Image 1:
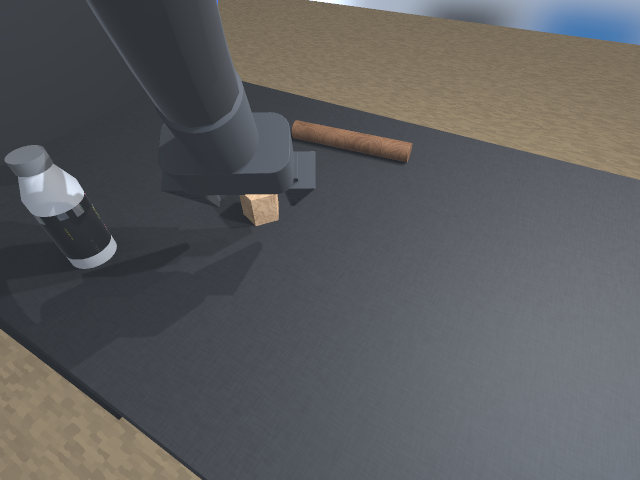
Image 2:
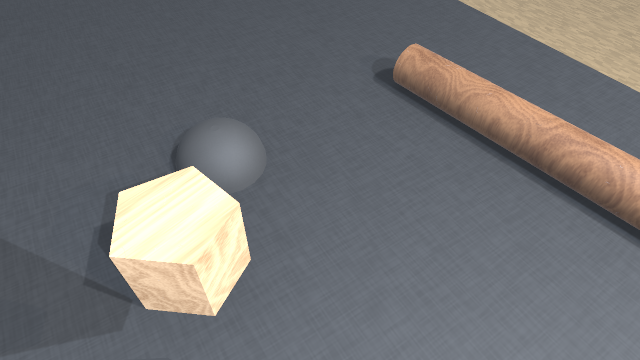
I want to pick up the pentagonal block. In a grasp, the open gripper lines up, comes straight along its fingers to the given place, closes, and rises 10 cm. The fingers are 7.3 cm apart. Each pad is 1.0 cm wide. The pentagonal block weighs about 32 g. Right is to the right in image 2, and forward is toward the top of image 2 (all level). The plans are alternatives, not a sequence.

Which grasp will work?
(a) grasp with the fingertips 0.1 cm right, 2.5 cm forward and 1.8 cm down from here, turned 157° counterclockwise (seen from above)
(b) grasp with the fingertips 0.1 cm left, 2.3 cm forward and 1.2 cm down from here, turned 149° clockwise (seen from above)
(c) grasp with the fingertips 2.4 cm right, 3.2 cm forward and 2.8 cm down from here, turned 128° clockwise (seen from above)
(c)

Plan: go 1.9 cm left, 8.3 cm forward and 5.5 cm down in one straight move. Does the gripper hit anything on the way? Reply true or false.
true

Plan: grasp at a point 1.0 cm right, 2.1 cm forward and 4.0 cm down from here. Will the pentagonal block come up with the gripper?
No.

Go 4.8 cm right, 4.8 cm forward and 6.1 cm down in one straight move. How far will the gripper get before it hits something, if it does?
About 5.2 cm

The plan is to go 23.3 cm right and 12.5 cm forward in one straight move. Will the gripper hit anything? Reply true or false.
false

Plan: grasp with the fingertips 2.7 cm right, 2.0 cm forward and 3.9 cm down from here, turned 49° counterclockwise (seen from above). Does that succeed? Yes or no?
No

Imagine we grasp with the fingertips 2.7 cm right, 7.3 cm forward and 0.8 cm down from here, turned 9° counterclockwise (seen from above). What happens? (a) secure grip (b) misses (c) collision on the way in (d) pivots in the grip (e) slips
b

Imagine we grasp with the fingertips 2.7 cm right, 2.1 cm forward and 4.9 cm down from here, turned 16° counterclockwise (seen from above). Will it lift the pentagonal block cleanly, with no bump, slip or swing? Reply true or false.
false

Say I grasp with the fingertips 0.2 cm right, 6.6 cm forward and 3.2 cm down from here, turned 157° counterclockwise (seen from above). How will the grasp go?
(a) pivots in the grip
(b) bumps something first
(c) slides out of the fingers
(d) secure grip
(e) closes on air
b

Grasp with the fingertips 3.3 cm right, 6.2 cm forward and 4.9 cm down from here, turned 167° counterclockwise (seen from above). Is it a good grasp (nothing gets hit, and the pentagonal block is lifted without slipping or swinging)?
No

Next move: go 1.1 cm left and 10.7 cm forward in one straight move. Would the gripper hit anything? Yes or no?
No

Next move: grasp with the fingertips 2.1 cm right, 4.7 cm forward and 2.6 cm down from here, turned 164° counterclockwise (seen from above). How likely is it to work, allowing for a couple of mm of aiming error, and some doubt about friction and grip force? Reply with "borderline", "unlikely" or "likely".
likely

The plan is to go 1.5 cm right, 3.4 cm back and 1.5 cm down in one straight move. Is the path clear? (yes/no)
yes
